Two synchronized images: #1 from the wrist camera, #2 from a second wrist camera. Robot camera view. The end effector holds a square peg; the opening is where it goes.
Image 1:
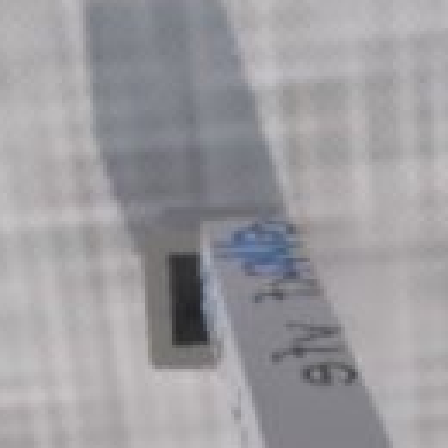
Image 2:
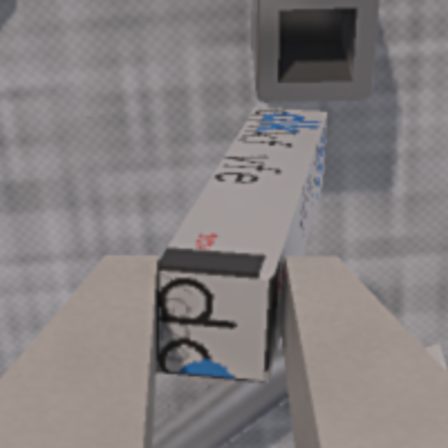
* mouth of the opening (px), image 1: (215,299)
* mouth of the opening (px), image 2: (316,46)
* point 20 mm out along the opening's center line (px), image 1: (203,328)
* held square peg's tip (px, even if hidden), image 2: (289,144)
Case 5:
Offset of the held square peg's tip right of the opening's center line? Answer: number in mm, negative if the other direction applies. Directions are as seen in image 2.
-7
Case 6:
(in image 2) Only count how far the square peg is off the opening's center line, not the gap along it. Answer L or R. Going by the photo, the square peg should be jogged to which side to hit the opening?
R
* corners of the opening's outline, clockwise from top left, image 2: (279,9), (357,7), (353,81), (277,83)
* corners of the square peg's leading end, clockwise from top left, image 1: (204,222), (288,219), (287,299), (206,303)
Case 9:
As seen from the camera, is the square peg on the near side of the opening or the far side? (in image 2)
far
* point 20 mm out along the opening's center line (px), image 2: (328,96)
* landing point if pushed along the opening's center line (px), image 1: (254,238)
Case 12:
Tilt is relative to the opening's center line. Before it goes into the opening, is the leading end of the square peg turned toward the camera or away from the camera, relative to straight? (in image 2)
away
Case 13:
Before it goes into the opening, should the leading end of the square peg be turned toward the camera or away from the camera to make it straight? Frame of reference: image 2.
toward
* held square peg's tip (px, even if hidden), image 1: (247,262)
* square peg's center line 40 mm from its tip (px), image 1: (298,416)
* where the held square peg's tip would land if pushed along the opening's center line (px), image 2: (281,92)
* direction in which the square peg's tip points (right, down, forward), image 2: [0.18, -0.38, 0.91]
